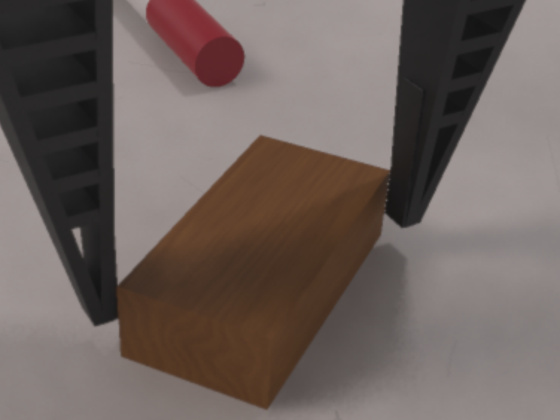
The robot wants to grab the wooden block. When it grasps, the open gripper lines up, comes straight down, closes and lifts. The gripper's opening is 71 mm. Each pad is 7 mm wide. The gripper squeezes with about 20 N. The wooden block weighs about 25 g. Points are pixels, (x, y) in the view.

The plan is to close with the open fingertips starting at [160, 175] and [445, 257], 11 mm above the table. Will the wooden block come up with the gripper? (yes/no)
yes
